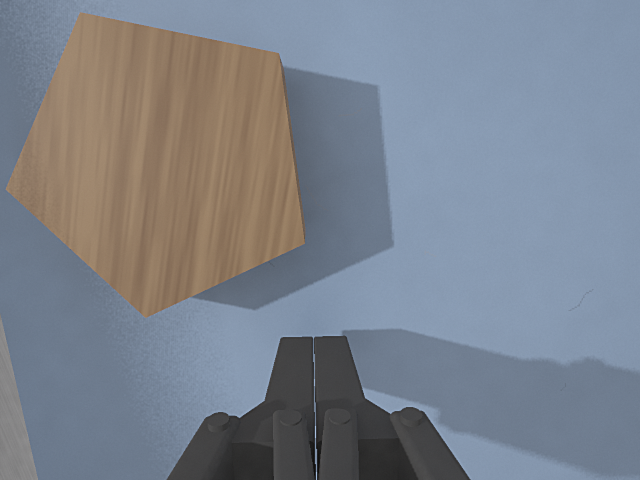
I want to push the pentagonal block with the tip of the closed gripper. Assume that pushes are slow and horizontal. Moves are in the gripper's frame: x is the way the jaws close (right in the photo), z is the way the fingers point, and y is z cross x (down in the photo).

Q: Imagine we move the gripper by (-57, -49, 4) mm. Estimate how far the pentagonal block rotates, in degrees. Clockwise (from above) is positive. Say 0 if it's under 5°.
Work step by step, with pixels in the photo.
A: The push goes from (314, 364) to (105, 206).
In the photo, it goes mostly left.
The center of mass is at (176, 167).
The push's line passes below the center of mass.
Pushing left, below the center of mass, turns it clockwise.
Answer: 40

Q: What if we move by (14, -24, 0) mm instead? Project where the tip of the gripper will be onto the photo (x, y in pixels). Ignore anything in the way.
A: (362, 290)

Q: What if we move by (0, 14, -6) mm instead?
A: (315, 415)

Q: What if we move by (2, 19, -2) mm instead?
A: (321, 421)
